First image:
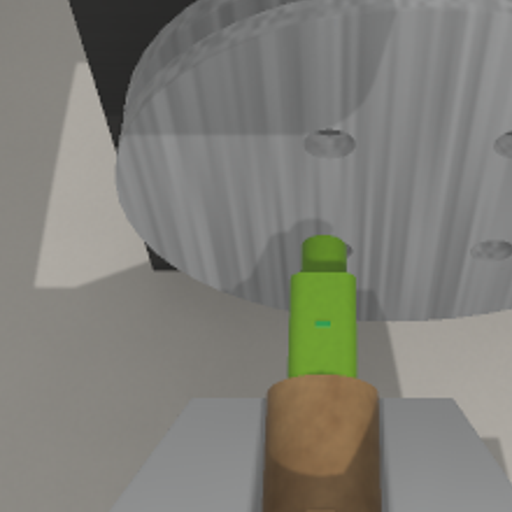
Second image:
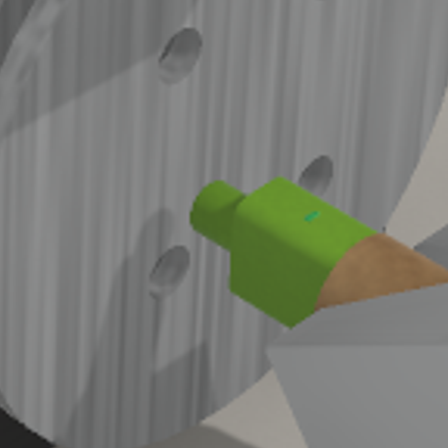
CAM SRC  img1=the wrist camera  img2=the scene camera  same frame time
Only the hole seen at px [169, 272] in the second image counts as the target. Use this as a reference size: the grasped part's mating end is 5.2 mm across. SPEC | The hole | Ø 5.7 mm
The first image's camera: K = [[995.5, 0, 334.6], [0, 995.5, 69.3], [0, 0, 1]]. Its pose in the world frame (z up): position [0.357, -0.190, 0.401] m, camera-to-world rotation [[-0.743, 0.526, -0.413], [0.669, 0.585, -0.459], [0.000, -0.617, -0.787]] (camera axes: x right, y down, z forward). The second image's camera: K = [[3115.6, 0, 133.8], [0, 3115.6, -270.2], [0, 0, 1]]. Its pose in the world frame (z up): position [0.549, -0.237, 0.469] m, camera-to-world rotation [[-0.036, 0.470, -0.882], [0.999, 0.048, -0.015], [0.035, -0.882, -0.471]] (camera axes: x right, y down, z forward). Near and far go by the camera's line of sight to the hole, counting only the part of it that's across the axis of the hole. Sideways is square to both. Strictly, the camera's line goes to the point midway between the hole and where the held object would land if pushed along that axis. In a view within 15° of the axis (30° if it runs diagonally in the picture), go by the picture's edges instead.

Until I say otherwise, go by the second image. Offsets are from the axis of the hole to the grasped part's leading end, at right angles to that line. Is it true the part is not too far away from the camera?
Yes
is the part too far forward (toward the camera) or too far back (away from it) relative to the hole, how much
too far forward, 8.2 mm
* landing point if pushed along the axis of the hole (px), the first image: (324, 207)
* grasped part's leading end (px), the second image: (208, 205)
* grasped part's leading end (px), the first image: (323, 245)
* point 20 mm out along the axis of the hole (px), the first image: (329, 408)
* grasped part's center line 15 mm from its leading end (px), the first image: (322, 371)
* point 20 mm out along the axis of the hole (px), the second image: (331, 374)
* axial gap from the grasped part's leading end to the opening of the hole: 4.9 mm
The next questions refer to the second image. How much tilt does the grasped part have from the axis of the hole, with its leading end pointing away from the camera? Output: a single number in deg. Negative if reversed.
0
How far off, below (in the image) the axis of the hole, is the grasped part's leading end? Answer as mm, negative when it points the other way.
-7.1
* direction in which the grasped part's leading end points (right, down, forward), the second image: [-0.72, -0.35, 0.60]
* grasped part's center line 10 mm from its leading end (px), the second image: (291, 255)
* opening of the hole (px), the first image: (330, 251)
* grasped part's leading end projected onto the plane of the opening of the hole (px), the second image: (168, 181)
